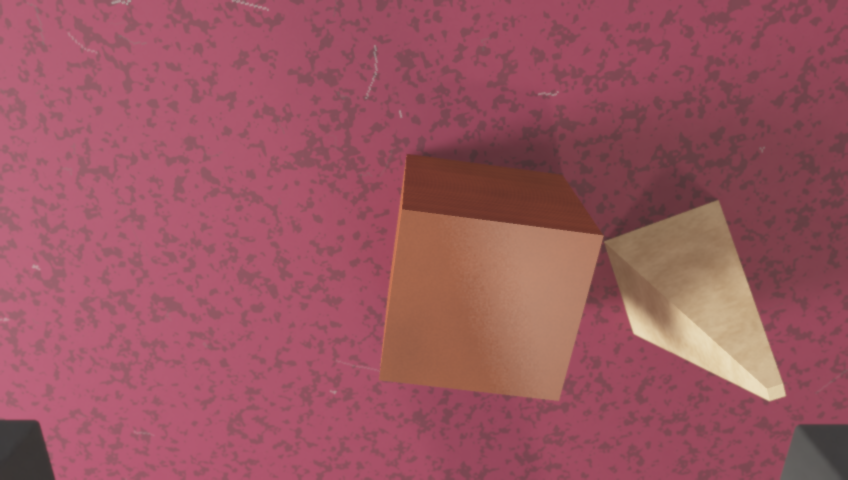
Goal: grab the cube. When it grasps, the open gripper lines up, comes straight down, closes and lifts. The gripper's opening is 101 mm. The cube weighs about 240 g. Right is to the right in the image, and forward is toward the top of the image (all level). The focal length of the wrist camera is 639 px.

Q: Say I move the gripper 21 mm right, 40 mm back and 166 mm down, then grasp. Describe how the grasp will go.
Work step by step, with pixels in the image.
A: Open fingertips: [348, 250] and [598, 252]
Their height above the table: 17 mm
Way in: clear.
The fingers overlap it by 48 mm from their tips.
Width at the pads: 67 mm
Once gripped, the pads press on it about 5° from head-on.
Weight: about 240 g
Center of mass: [477, 269], 1 mm horizontally from the middle of where it's gripped
The pads can hold that.
Answer: It's held firmly, and lifts cleanly.
